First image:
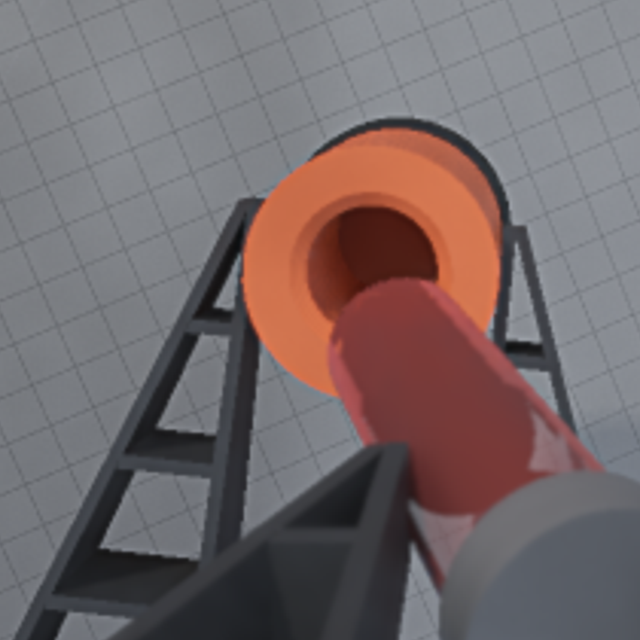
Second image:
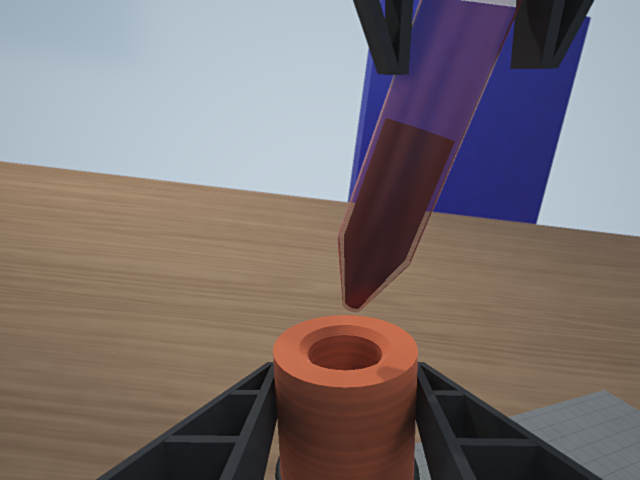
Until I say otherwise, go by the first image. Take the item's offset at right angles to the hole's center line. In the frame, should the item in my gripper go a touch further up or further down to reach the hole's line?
up
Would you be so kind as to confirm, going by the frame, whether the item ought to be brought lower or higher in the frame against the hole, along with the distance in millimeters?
Higher, 2 mm
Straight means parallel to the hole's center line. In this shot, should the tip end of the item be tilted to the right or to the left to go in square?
It should be tilted to the right.
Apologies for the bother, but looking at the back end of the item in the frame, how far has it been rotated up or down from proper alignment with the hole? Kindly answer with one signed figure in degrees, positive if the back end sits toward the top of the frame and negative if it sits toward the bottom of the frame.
-6.9°
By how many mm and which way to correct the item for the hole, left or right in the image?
1 mm left
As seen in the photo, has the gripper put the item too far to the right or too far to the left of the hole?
It has put it too far to the right.
